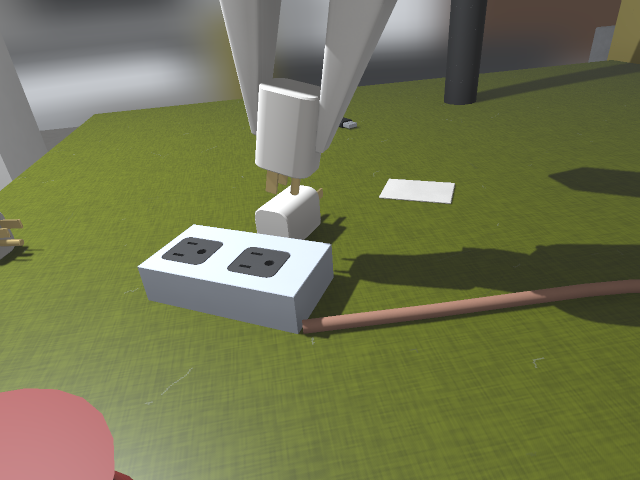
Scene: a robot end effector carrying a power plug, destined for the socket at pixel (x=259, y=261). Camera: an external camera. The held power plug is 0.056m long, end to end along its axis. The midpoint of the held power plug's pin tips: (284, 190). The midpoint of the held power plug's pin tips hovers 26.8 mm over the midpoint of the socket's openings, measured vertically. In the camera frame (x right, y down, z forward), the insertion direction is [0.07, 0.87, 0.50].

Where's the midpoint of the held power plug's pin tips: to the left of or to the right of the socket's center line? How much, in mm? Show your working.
Tip at (284, 190), socket at (259, 261)
Gap along the axis ≈ 26.8 mm
Pushed straight in, it lands at (289, 233)
Its miss has a component of 33.8 px right
Scale that way ≈ 1.81 px/mm
Offset = 33.8 / 1.81 = 18.7 mm
So: 18.7 mm right
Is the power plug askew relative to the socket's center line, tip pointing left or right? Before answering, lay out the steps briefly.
Tip at (284, 190)
50 mm back along its center line: (293, 100)
If it were straight, that would be at (273, 97)
The difference has a component of 18.6 px right
At about 2.03 px/mm, that's 18.6 / 2.03 = 9.2 mm
Its rear end leans asin(9.2 / 50) = 11° that way, so its tip points left
So: left
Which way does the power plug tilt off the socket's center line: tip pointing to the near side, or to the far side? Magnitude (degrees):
6° to the far side
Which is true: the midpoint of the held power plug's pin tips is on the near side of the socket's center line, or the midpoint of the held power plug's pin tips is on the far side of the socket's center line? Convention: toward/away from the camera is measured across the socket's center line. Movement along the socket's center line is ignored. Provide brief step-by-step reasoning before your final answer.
Tip at (284, 190), socket at (259, 261)
Gap along the axis ≈ 26.8 mm
Pushed straight in, it lands at (289, 233)
Its miss has a component of 23.7 px to the far side
Scale that way ≈ 0.9 px/mm
Offset = 23.7 / 0.9 = 26.3 mm
So: far side
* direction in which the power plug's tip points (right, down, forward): [-0.13, 0.82, 0.56]
